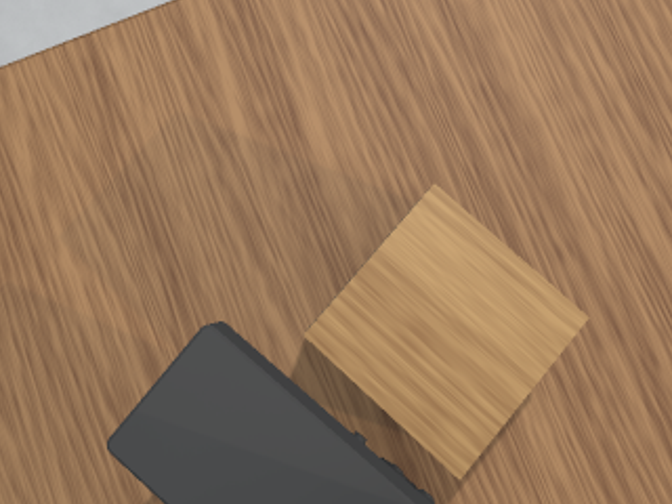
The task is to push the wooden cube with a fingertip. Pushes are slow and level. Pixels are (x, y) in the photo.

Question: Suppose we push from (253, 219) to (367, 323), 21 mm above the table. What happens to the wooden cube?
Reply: It slides, and turns counterclockwise by about 15° (seen from above).
